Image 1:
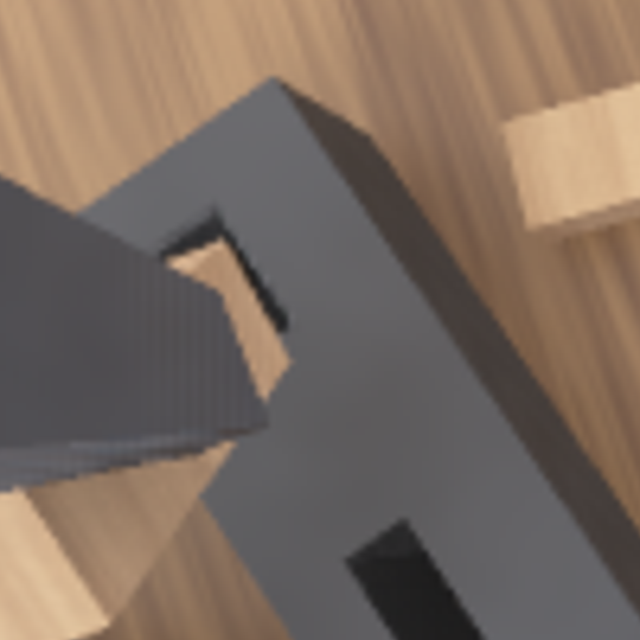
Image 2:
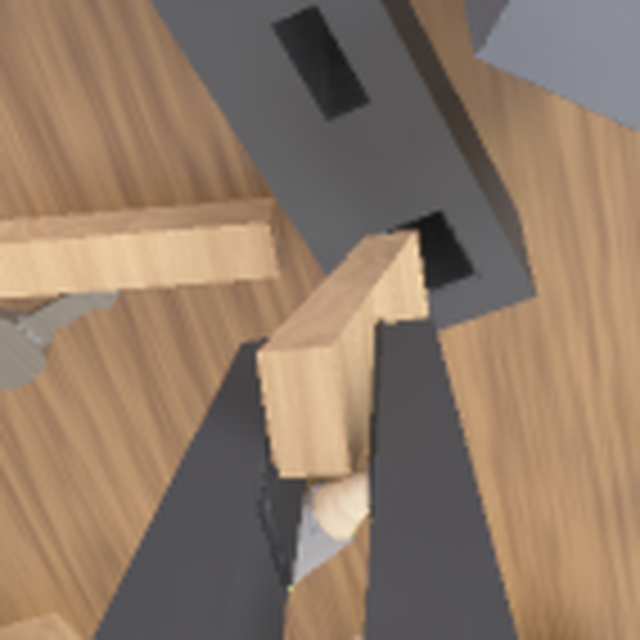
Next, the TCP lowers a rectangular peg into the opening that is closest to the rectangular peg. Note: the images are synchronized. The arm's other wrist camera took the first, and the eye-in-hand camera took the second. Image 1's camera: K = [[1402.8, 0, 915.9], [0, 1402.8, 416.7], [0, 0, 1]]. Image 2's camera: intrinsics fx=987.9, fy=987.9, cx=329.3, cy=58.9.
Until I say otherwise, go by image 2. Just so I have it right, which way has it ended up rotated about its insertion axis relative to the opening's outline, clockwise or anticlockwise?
Clockwise

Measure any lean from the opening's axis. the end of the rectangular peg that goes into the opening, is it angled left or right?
right

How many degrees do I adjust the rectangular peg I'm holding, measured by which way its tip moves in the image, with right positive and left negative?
-9°

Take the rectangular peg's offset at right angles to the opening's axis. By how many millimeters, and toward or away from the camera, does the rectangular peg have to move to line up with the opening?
6.0 mm away from the camera.

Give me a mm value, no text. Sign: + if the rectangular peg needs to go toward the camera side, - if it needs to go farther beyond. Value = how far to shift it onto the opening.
-6.0

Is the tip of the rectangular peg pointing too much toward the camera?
No

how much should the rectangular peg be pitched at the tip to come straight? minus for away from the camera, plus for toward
+26°

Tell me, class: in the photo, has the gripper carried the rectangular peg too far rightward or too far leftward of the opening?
It has carried it too far leftward.

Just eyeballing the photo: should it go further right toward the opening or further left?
It should go further right.

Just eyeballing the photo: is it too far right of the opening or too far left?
It's too far left.
